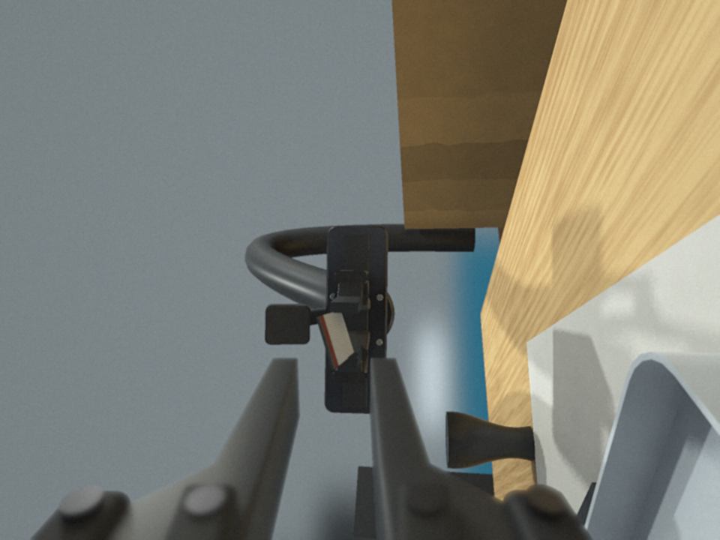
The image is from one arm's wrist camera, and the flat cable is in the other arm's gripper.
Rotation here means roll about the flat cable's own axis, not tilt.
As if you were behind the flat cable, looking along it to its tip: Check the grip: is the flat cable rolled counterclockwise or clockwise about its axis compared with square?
clockwise
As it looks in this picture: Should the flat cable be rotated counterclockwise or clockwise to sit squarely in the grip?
clockwise
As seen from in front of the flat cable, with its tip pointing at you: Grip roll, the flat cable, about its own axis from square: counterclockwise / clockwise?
counterclockwise
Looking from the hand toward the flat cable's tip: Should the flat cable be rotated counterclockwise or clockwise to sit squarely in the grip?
counterclockwise
